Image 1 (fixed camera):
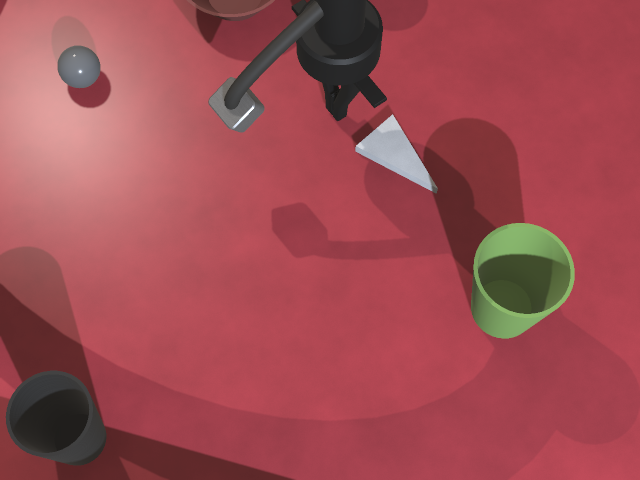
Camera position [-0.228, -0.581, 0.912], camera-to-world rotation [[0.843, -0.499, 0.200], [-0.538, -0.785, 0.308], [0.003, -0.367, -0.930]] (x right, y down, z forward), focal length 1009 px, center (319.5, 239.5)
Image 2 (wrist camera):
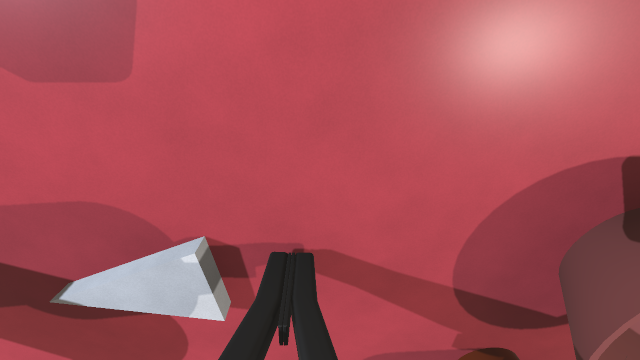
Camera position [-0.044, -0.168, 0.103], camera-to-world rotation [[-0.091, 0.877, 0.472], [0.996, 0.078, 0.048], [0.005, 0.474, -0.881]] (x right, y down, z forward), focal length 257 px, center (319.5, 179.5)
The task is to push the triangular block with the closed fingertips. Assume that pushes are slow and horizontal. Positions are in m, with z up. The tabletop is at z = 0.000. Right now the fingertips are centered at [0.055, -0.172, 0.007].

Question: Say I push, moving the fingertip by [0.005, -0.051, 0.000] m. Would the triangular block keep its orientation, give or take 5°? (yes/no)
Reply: no

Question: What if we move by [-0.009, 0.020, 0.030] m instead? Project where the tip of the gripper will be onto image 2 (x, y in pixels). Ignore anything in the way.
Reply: [337, 305]
